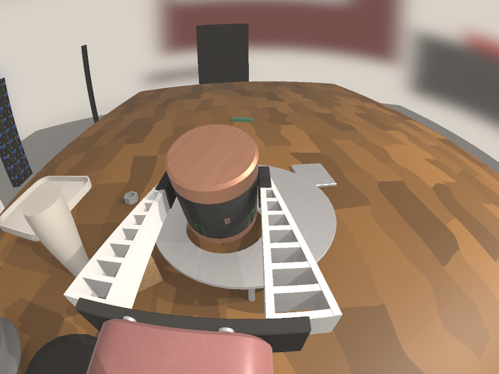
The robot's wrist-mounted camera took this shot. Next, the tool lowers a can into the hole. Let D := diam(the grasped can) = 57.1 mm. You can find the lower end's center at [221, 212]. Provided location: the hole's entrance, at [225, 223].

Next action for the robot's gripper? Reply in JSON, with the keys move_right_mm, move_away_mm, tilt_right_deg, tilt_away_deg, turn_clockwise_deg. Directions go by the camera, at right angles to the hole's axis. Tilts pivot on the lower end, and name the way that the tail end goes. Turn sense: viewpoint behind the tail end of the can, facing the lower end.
{"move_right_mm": 2.1, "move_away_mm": -3.6, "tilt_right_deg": 3, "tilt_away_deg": 18, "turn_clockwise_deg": 0}
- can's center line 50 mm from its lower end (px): [214, 171]
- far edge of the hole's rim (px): [223, 199]
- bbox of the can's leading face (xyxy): [190, 187, 254, 241]
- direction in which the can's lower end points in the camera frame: [0.01, 0.62, 0.79]
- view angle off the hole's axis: 48 degrees
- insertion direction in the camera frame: [0.01, 0.84, 0.55]
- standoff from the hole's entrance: 8.6 mm
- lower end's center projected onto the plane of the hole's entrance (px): [222, 220]
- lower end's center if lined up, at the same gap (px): [224, 215]
